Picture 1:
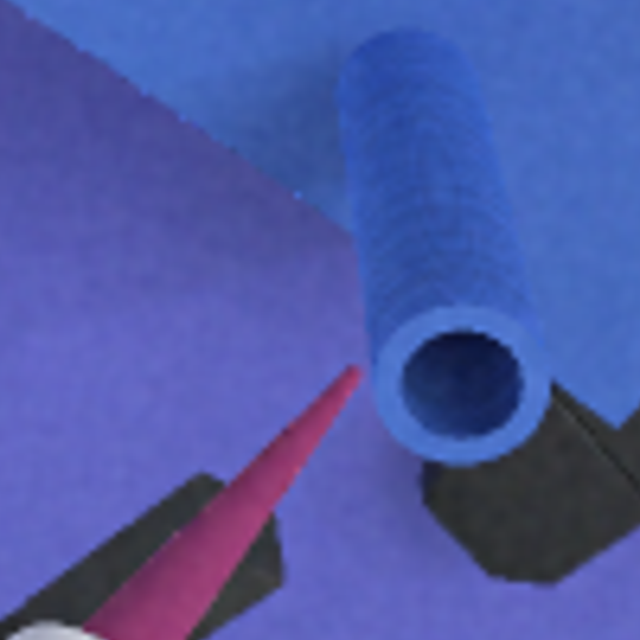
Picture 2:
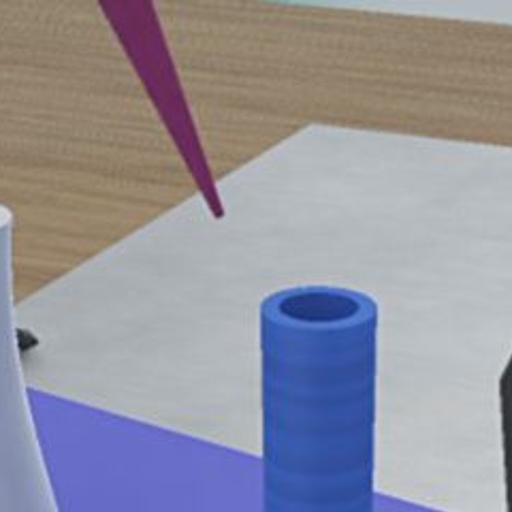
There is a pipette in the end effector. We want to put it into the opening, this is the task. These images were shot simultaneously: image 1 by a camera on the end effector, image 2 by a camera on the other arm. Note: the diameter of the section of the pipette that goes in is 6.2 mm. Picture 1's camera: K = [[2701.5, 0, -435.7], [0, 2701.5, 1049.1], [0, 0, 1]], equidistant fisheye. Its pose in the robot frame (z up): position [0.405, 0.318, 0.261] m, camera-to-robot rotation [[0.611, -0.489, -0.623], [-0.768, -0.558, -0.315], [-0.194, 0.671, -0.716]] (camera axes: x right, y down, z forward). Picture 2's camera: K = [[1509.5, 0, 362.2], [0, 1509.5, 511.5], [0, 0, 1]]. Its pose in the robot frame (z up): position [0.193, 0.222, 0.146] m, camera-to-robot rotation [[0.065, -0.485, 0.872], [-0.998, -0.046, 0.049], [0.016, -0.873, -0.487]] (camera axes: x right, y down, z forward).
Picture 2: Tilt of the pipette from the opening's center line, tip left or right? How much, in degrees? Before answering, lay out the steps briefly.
Tip at [219, 214]
20 mm back along its center line: [153, 64]
If it were straight, that would be at [213, 25]
The difference has a component of 57.3 px left
At about 9.98 px/mm, that's 57.3 / 9.98 = 5.7 mm
Its rear end leans asin(5.7 / 20) = 17° that way, so its tip points right
So: right, 17°

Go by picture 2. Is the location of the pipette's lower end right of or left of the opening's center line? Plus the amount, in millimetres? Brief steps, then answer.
Tip at [219, 214], opening at [318, 306]
Gap along the axis ≈ 10.9 mm
Pushed straight in, it lands at [222, 308]
Its miss has a component of 96.7 px left
Scale that way ≈ 8.88 px/mm
Offset = 96.7 / 8.88 = 10.9 mm
So: left, 10.9 mm

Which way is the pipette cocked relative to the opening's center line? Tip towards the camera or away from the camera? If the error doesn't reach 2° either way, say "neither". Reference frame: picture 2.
away
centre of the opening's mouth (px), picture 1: [462, 385]
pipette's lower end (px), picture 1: [354, 373]
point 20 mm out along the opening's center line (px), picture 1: [485, 526]
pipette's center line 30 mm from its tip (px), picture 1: [151, 616]
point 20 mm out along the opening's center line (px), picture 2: [319, 130]
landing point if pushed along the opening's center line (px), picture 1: [346, 302]

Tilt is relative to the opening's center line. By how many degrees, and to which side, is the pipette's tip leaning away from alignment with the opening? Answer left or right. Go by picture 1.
28 degrees, right

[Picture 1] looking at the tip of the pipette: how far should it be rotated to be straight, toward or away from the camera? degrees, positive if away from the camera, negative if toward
+2°

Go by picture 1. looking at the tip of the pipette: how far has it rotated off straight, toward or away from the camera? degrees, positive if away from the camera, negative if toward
-2°
